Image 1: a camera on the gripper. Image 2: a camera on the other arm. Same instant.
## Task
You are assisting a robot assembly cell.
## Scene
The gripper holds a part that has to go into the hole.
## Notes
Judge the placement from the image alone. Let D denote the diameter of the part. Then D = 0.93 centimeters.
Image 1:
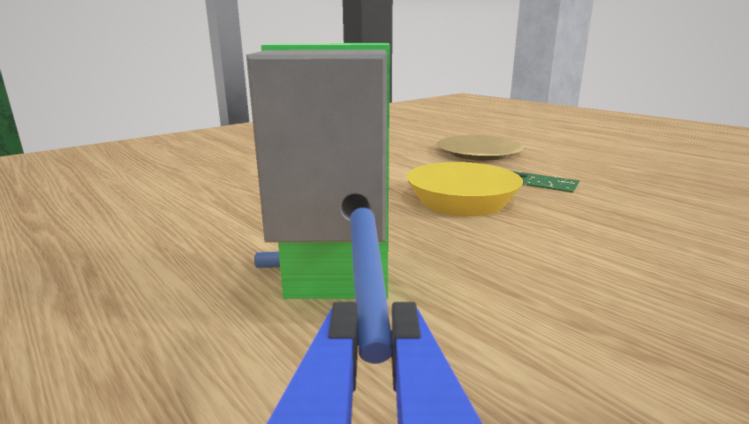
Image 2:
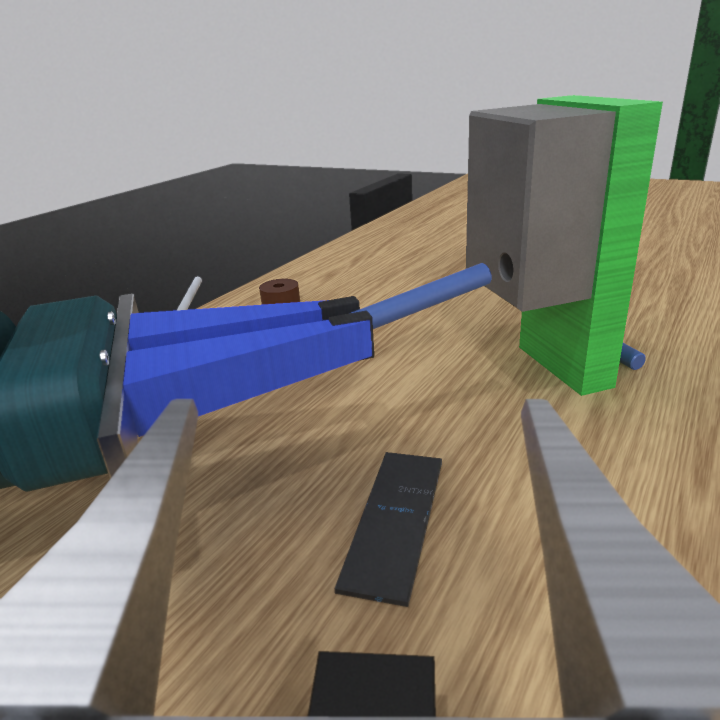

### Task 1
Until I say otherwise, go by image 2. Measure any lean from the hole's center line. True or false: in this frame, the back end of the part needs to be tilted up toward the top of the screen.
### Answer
True

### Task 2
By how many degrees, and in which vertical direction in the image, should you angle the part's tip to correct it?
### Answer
10° down

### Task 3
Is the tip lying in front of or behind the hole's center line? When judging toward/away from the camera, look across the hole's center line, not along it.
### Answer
In front

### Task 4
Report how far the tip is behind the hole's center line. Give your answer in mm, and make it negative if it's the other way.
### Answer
-3
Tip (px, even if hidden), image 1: (362, 217)
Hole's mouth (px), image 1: (355, 207)
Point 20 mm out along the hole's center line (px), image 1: (353, 227)
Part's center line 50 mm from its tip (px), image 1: (371, 306)
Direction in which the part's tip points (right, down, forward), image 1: [-0.08, -0.51, 0.86]
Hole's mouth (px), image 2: (505, 267)
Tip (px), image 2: (486, 273)
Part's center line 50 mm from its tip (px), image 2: (378, 314)
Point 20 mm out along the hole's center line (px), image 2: (462, 274)
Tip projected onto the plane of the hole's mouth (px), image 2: (509, 269)
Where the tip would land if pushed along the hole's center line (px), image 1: (362, 207)
